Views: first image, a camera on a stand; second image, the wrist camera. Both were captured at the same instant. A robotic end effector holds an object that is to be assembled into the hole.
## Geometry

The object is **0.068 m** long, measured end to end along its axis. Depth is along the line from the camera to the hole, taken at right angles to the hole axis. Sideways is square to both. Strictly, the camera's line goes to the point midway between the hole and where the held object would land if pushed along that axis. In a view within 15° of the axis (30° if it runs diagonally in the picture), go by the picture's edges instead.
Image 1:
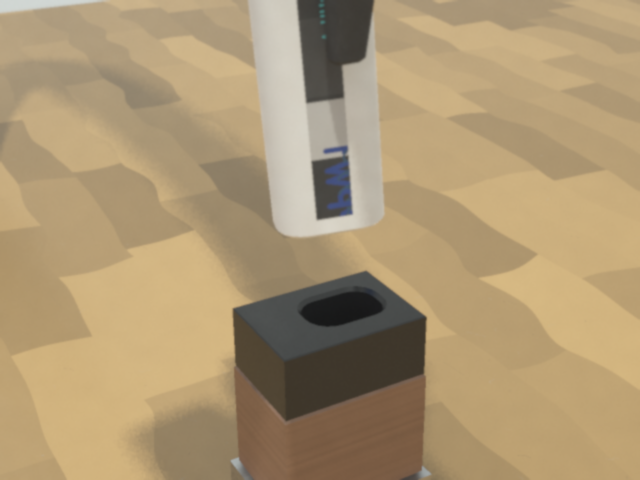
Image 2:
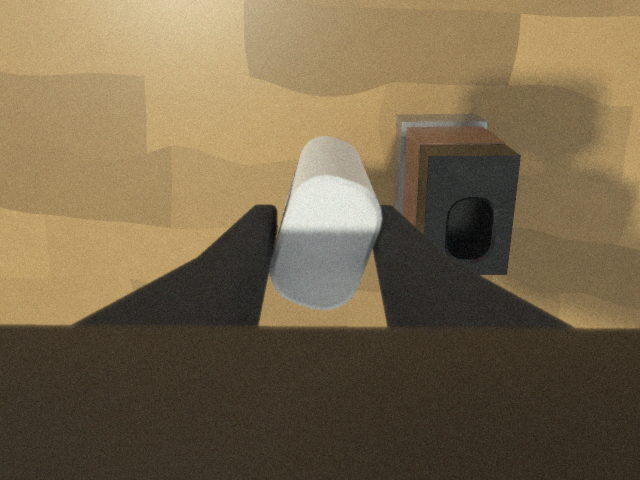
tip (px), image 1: [328, 219]
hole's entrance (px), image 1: [342, 305]
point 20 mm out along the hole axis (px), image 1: [342, 255]
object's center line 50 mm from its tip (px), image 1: [312, 26]
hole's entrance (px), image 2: [470, 231]
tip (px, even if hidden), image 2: [323, 181]
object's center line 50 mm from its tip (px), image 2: [324, 223]
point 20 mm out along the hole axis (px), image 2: [482, 247]
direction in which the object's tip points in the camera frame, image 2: [0.00, -0.29, 0.96]
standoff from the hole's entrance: 70.8 mm
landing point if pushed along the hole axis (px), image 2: [323, 136]
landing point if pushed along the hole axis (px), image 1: [330, 444]
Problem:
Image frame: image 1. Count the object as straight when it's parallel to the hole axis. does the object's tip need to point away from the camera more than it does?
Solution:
no
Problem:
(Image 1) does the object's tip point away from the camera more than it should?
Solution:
yes
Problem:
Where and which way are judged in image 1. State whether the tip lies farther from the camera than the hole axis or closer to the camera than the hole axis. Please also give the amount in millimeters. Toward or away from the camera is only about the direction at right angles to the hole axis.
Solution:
closer, 78.2 mm
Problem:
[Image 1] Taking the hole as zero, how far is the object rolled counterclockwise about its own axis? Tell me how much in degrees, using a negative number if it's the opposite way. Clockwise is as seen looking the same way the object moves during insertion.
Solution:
-18.6
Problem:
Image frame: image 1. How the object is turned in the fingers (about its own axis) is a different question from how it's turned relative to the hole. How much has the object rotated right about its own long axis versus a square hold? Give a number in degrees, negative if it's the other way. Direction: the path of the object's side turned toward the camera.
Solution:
-18.0
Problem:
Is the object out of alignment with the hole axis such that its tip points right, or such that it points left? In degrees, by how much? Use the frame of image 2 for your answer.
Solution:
left, 2.1 degrees
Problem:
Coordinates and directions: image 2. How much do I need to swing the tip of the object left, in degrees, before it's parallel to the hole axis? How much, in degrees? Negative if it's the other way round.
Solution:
-2.1
